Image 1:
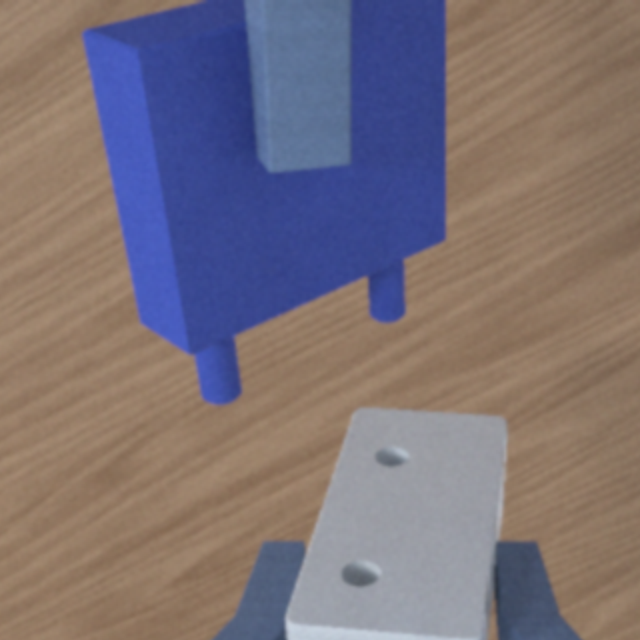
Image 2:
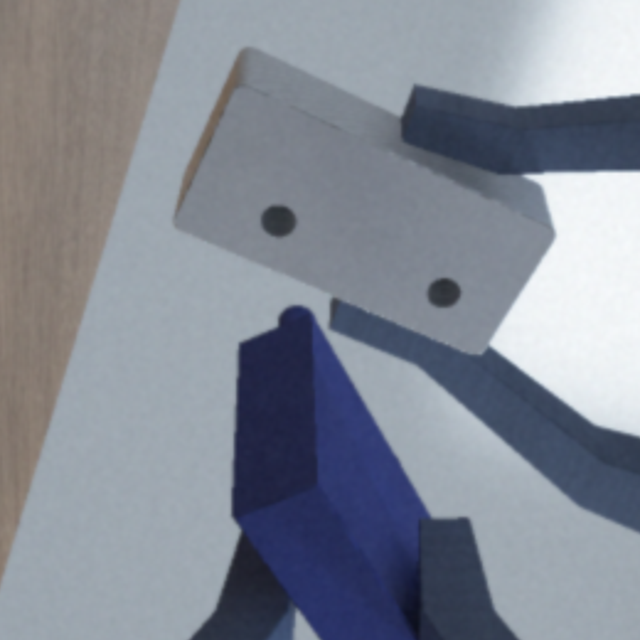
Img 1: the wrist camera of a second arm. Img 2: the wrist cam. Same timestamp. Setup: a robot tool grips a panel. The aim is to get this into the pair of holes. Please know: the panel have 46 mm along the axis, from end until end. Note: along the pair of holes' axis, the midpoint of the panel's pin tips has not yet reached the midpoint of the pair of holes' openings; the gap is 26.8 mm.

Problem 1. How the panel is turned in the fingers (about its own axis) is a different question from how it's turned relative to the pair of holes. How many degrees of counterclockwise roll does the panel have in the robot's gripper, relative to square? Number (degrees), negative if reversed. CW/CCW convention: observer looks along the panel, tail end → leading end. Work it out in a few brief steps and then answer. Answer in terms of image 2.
Across its leading end, its midline runs from (326, 401) to (358, 388)
Square in the fingers, that would run from (324, 395) to (359, 394)
So it's rolled about 24° counterclockwise
So: 24

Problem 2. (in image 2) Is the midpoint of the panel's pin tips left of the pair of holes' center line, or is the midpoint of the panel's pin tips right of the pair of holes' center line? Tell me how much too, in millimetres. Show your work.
Leading end at (342, 394), pair of holes at (362, 258)
Gap along the axis ≈ 26.8 mm
Pushed straight in, it lands at (342, 301)
Its miss has a component of 20.6 px left
Scale that way ≈ 6.22 px/mm
Offset = 20.6 / 6.22 = 3.3 mm
So: 3.3 mm left

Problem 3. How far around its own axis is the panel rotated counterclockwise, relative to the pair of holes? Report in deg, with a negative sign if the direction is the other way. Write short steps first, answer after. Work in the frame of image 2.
Across its leading end, its midline runs from (326, 401) to (358, 388)
Matched to the pair of holes, that would run from (334, 407) to (349, 381)
So it's rolled about 39° clockwise
So: -39

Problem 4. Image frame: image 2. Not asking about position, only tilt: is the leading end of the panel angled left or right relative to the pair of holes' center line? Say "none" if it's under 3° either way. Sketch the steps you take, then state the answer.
Leading end at (342, 394)
30 mm back along its center line: (351, 531)
If it were straight, that would be at (341, 527)
The difference has a component of 9.4 px right
At about 7.84 px/mm, that's 9.4 / 7.84 = 1.2 mm
Its tail end leans asin(1.2 / 30) = 2° that way, so its leading end points left
So: none

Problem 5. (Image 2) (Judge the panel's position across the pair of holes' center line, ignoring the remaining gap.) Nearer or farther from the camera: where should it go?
nearer

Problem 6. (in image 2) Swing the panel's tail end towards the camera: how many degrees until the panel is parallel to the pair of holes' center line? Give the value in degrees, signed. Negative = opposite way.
1

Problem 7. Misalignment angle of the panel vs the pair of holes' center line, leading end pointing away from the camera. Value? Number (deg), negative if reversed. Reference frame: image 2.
-1
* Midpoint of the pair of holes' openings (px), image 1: (377, 510)
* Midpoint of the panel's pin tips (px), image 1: (309, 353)
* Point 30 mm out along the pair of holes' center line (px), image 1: (371, 335)
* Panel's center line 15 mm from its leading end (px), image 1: (300, 254)
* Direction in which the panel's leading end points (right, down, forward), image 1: [0.01, 0.78, 0.62]
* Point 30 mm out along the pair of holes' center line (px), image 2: (365, 360)
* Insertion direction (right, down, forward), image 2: [-0.04, -0.58, 0.81]
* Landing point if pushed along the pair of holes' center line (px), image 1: (320, 509)

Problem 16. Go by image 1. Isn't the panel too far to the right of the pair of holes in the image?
No

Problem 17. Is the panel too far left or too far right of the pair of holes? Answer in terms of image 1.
left
